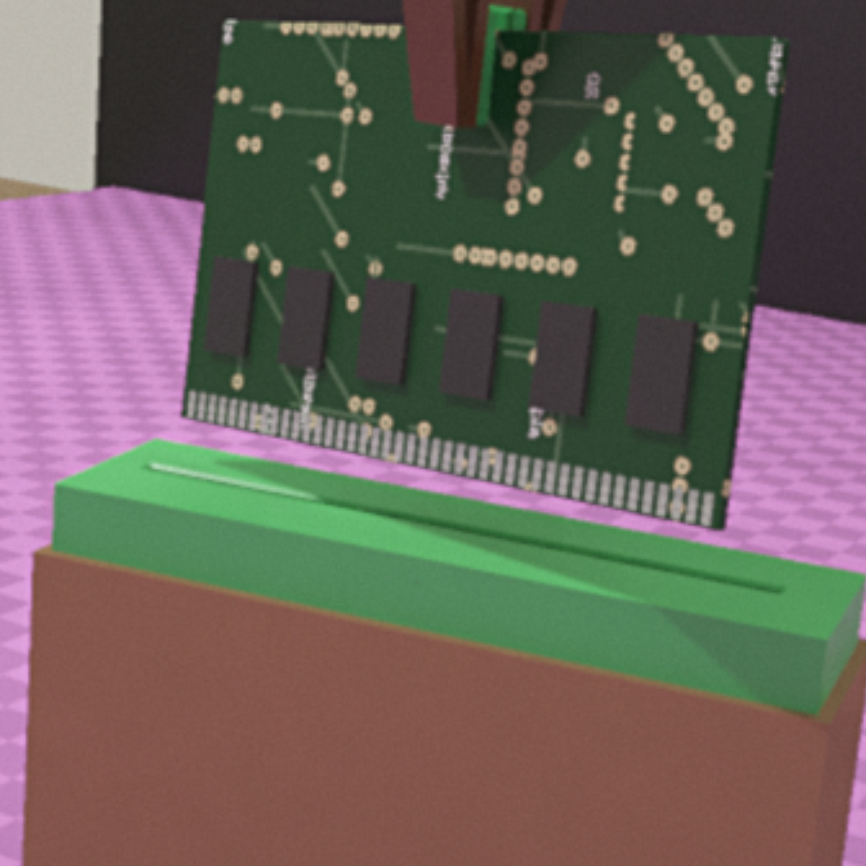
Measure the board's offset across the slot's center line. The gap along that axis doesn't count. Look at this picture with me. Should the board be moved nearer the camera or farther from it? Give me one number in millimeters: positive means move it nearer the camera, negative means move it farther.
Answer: -7.8 mm

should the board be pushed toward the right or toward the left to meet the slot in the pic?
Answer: toward the right

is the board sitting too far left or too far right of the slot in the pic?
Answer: too far left

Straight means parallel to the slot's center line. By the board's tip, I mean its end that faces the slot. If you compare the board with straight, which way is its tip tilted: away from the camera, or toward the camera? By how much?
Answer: Toward the camera, 10 degrees

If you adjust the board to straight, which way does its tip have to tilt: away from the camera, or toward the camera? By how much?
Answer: Away from the camera, 10 degrees

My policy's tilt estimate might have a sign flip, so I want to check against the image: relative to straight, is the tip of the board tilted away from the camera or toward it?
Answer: The tip is tilted toward the camera.

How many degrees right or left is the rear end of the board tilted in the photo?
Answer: 2° right.

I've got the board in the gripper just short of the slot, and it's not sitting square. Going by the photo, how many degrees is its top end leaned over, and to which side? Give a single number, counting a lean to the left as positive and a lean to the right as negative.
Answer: -2°
